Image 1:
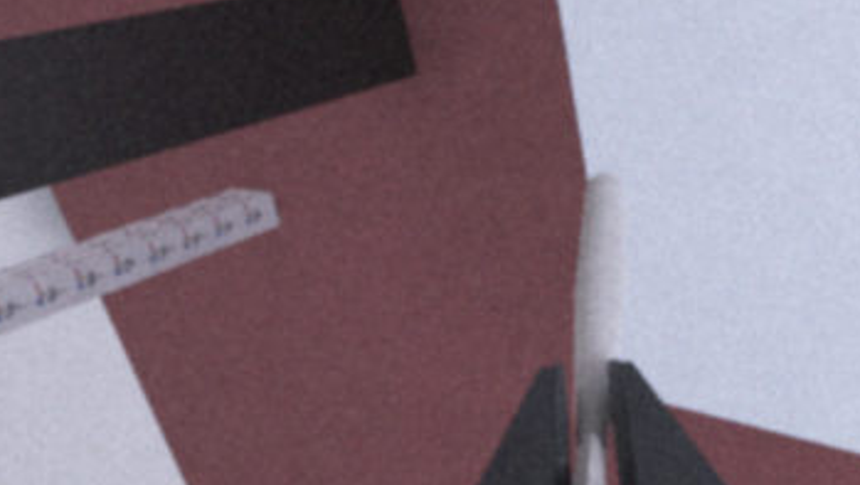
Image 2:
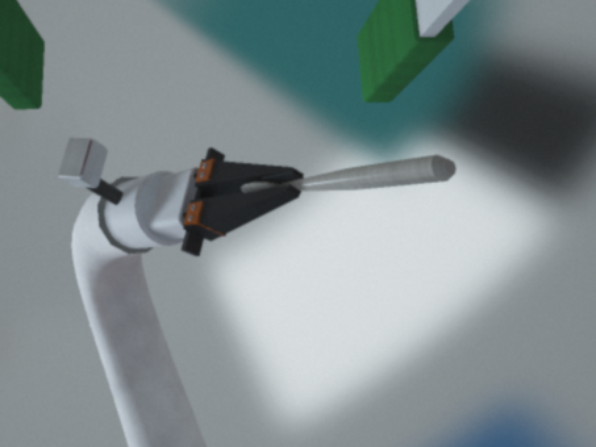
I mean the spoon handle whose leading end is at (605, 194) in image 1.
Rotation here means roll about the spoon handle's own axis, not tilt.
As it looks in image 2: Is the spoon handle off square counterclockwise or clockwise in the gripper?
Counterclockwise

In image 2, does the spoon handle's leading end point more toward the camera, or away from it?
Toward

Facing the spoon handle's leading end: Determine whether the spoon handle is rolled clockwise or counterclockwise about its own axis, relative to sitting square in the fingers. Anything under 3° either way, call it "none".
Counterclockwise

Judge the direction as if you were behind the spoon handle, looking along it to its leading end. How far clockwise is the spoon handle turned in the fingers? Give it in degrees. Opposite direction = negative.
5
